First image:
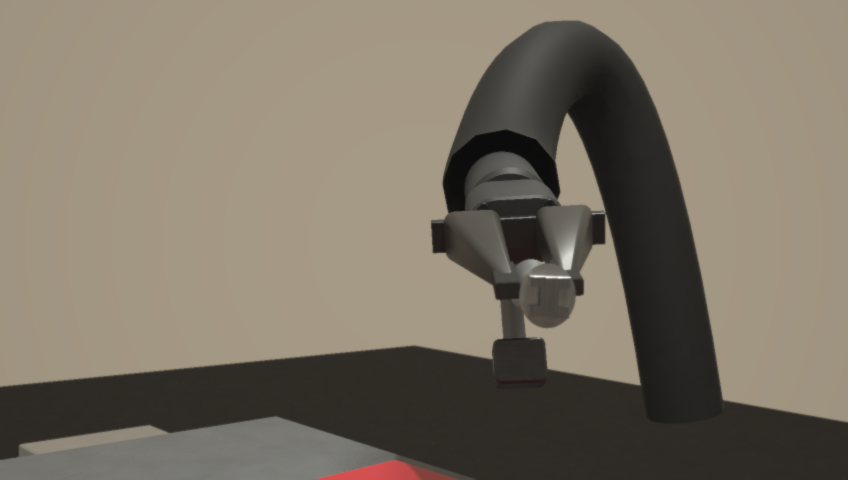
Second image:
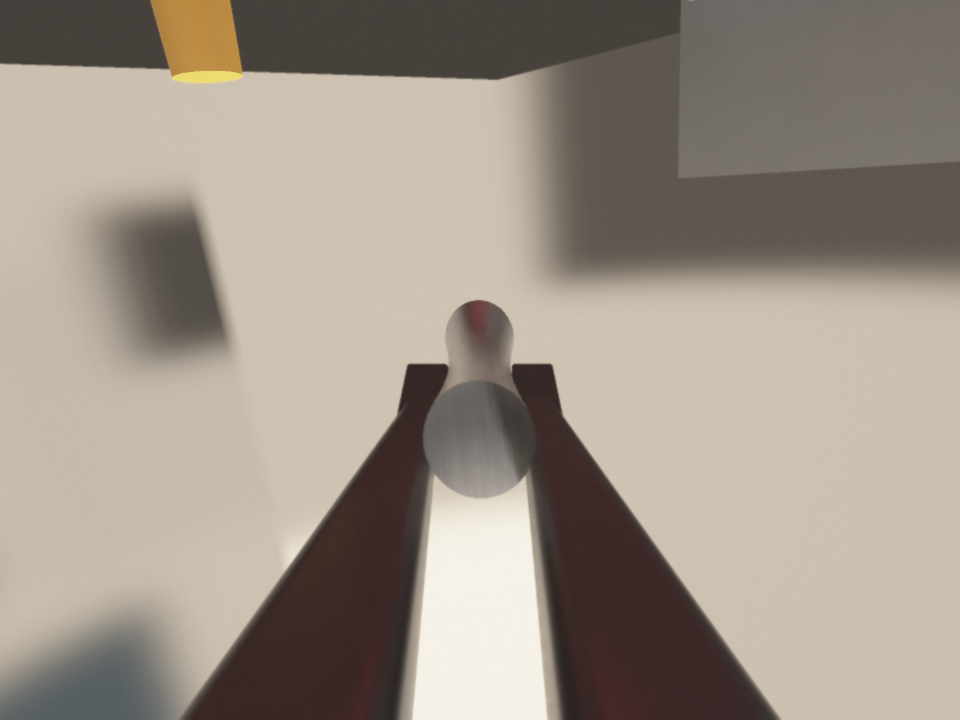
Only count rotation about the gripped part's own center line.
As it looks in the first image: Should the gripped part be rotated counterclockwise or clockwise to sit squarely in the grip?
Counterclockwise
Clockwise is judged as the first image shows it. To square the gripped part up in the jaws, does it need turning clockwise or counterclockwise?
Counterclockwise
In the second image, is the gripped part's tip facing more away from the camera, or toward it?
Away
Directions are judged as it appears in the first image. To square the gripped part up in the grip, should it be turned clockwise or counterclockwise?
Counterclockwise
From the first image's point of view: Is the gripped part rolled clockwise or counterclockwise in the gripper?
Clockwise
